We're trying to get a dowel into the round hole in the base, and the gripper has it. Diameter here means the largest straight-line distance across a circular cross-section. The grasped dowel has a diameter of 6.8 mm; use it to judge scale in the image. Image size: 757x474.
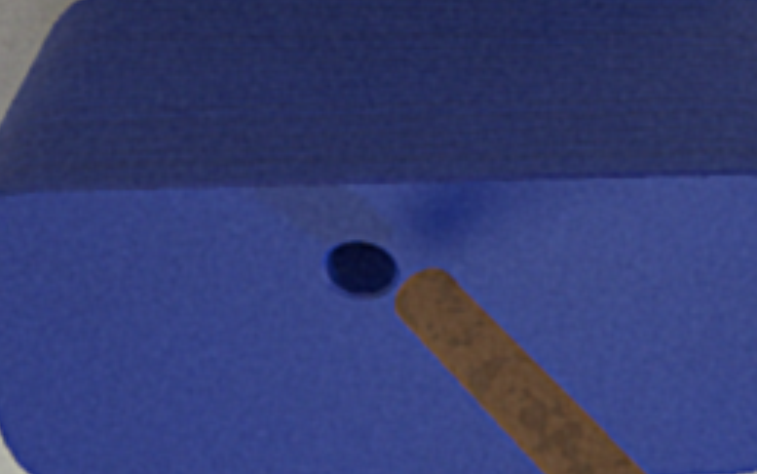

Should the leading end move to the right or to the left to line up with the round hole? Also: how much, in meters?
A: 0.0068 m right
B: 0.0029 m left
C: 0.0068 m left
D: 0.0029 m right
C
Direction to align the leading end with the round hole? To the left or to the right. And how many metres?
Left, 0.0068 m
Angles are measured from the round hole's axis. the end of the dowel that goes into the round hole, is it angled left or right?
left
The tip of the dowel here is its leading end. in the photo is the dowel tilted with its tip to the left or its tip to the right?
left
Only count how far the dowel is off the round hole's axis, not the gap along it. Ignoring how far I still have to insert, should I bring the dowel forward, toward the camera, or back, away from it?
I should bring it back.
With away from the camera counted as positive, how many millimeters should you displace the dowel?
3.1 mm
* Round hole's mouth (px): (360, 270)
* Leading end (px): (424, 295)
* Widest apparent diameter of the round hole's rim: 71 px
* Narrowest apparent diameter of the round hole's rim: 52 px
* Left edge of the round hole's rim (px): (324, 266)
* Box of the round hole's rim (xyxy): [324, 244, 395, 297]
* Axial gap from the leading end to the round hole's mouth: 0.0065 m
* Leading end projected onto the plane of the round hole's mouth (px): (428, 257)
